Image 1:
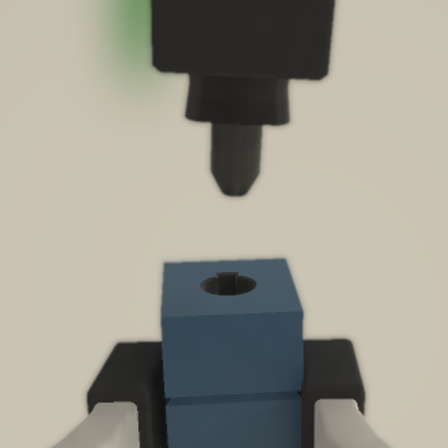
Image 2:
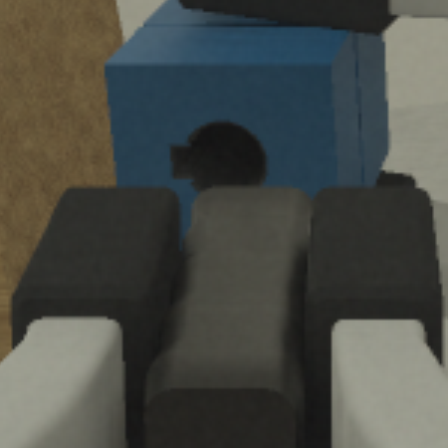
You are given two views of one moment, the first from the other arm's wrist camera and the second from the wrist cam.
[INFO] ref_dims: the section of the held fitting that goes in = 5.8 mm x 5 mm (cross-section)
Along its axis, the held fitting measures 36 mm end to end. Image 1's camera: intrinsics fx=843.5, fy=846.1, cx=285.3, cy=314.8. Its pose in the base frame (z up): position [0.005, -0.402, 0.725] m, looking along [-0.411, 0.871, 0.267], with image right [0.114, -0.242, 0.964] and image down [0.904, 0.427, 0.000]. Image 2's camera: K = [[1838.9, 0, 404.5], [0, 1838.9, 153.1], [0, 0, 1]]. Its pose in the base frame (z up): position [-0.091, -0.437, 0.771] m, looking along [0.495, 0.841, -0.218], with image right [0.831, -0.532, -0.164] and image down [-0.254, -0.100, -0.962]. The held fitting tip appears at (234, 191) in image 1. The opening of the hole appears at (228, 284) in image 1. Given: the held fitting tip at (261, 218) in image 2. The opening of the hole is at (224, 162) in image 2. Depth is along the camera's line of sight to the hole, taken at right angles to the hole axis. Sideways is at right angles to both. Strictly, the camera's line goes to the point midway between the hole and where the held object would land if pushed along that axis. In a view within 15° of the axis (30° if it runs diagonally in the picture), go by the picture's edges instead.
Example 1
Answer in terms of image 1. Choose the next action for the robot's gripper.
Swing the held fitting's back end 3° to the left and 9° further from the camera, pivoting on its tip. Roll it 3° anticlockwise, as seen from its back end. Move the held fitting 0.9 mm to the left and 5.3 mm further from the camera. Then push it straight in.
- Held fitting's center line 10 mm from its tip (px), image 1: (238, 92)
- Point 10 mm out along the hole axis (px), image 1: (226, 196)
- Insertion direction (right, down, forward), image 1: [0.00, 0.92, 0.40]
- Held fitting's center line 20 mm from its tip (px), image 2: (242, 340)
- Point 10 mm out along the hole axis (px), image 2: (189, 215)
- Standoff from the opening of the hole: 12.0 mm
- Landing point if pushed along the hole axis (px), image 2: (297, 154)
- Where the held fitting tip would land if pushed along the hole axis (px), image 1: (237, 303)
